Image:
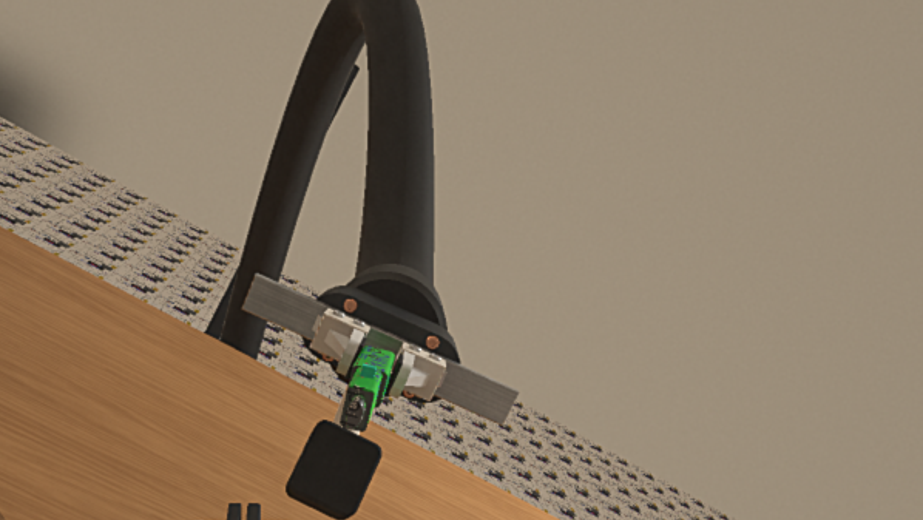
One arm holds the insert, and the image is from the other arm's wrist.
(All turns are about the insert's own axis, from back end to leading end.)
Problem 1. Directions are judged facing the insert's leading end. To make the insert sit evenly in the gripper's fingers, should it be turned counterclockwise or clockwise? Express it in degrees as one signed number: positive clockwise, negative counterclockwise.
11
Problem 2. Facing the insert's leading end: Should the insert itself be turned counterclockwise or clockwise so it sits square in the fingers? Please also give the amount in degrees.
Clockwise, 11 degrees
